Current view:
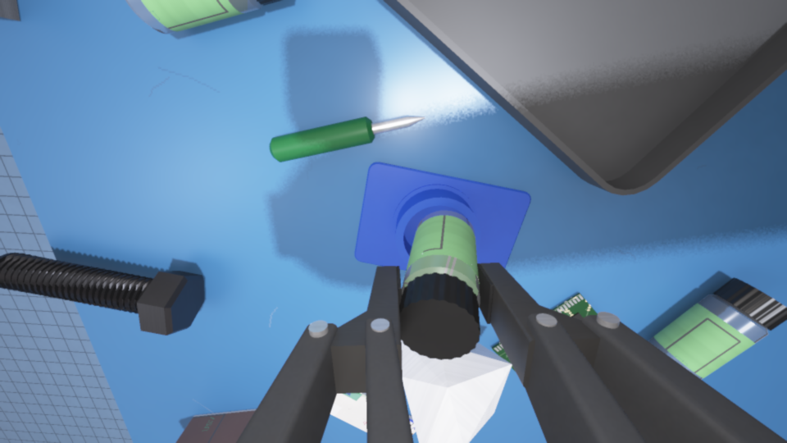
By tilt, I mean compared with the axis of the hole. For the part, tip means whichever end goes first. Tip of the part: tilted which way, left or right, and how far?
11° to the right
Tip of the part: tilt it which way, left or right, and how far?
11° to the left
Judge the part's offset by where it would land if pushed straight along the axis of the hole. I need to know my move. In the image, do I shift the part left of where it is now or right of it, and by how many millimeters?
Left of it, 4 mm
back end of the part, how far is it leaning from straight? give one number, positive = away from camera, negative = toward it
+4°
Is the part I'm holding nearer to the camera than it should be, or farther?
It's nearer than it should be.
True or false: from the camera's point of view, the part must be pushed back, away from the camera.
True
